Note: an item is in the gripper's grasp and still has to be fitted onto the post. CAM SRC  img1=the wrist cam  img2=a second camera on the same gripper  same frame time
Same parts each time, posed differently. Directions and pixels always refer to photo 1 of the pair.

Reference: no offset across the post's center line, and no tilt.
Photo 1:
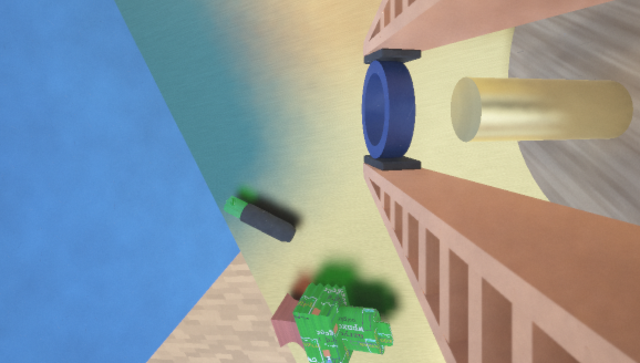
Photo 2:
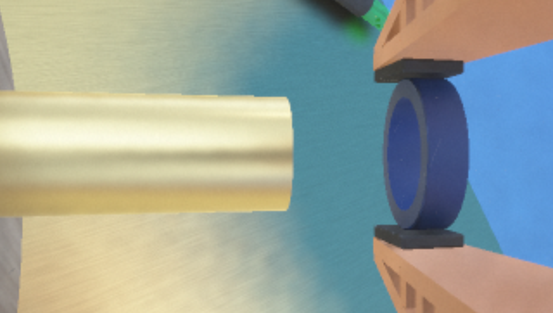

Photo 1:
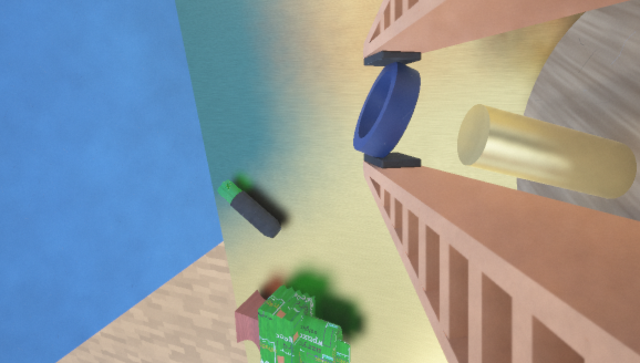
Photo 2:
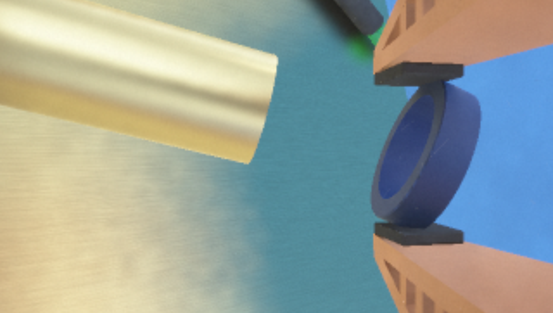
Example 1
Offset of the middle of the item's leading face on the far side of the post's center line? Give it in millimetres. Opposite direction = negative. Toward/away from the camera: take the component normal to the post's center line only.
-3.5

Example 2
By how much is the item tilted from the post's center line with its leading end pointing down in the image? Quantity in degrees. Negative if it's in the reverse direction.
9

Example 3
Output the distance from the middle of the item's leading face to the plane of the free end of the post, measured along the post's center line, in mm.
28.5 mm
